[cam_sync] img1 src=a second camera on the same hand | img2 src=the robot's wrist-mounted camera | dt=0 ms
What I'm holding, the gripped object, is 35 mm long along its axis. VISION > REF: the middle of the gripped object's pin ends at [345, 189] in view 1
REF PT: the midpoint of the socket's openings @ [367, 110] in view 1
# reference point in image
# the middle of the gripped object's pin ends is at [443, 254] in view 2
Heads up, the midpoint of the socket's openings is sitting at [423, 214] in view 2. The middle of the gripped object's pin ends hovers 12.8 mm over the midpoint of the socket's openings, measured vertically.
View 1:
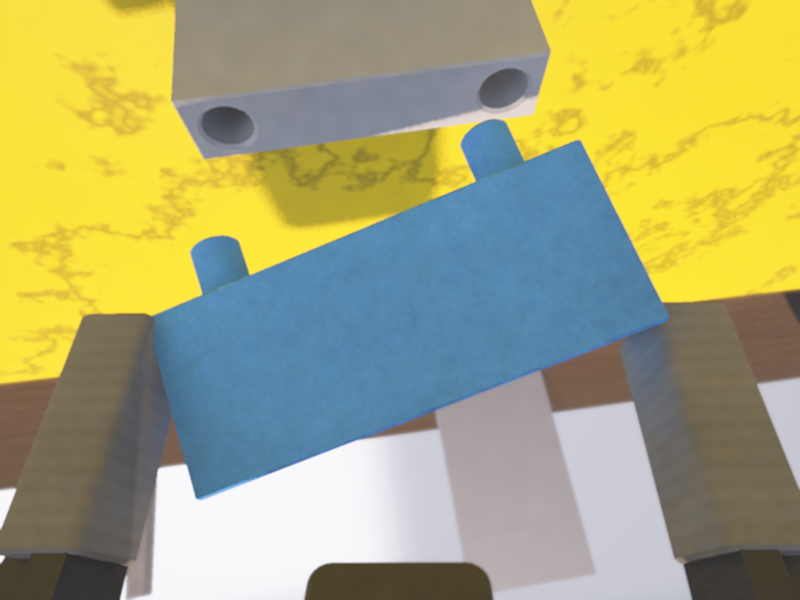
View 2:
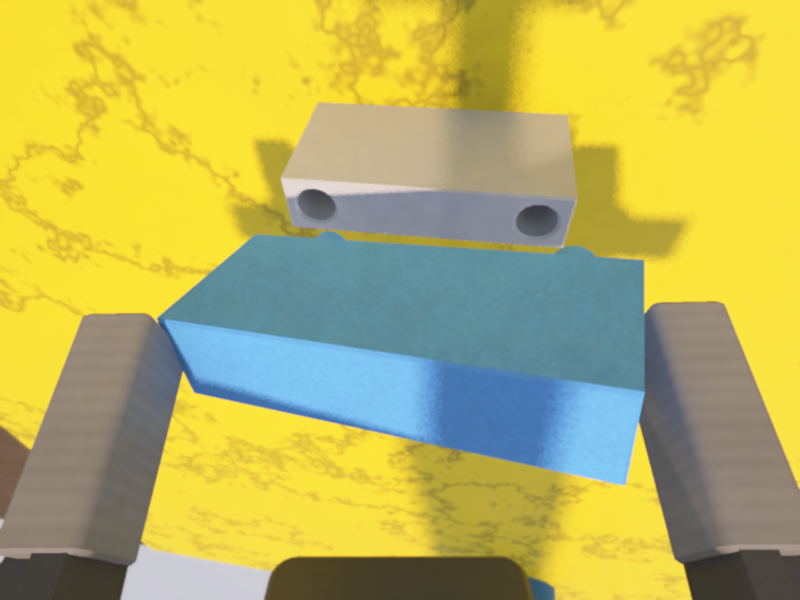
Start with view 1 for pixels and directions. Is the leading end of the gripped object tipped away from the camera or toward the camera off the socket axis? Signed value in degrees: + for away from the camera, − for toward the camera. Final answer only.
-12
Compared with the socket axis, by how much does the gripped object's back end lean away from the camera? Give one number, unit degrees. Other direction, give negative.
12
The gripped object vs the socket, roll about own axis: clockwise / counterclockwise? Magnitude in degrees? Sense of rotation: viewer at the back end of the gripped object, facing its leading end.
10° counterclockwise
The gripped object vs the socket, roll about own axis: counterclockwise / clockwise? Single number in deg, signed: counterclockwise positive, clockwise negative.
10
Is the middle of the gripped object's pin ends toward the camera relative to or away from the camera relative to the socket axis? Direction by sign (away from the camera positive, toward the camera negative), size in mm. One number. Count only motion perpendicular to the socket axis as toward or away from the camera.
2
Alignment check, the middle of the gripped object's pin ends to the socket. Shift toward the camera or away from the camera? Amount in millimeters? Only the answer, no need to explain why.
2 mm toward
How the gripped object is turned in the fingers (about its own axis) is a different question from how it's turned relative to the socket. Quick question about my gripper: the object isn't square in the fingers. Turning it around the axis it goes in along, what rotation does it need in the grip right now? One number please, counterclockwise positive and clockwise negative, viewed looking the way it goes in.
-6°
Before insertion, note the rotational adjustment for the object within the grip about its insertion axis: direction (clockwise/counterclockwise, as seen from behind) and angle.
Clockwise, 6°
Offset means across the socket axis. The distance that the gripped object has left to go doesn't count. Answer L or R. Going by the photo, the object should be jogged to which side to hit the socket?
R
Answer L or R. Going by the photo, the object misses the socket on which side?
L
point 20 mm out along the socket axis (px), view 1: [385, 216]
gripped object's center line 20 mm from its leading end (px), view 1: [392, 313]
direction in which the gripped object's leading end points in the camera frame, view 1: [-0.35, -0.91, 0.20]
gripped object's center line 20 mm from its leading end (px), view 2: [404, 324]
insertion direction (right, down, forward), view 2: [0.15, -0.76, 0.63]
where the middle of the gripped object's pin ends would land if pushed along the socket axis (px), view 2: [450, 207]
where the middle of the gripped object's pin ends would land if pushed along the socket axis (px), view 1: [337, 124]
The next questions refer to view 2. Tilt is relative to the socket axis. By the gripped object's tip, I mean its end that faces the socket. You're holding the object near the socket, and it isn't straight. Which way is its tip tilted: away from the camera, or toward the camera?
away
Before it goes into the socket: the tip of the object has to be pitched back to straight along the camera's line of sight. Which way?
Toward the lens
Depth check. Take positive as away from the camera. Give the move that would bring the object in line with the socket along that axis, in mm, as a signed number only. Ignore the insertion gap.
+3
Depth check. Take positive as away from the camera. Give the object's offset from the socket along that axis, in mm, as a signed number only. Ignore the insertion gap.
-3
